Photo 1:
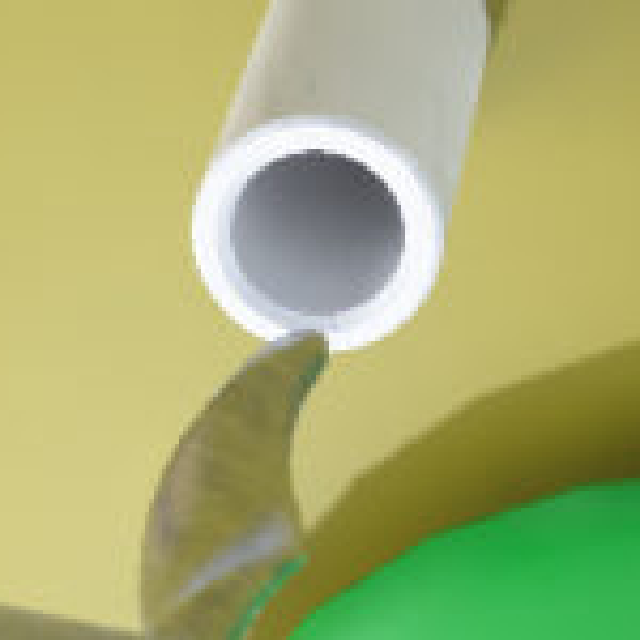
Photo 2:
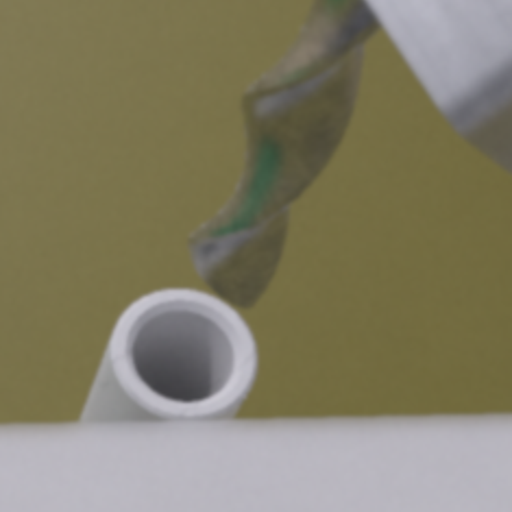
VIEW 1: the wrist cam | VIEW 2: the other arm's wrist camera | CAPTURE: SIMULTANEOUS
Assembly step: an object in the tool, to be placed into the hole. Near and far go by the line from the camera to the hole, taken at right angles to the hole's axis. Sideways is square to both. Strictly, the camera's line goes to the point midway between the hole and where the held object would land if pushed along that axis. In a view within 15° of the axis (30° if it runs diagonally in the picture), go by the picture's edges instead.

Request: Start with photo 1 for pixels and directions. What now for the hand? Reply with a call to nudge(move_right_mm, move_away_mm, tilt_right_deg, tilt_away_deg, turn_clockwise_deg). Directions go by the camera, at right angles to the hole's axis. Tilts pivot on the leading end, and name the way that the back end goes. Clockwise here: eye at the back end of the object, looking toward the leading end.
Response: nudge(0.1, 0.0, 0, -1, 0)
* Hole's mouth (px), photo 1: [315, 241]
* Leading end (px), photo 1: [271, 382]
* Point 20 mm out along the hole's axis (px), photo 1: [256, 439]
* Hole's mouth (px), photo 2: [184, 352]
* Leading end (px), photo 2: [222, 274]
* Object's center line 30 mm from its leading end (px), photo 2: [320, 52]
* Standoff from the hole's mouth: 14.7 mm
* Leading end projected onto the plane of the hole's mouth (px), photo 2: [185, 351]
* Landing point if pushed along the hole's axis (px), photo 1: [314, 240]
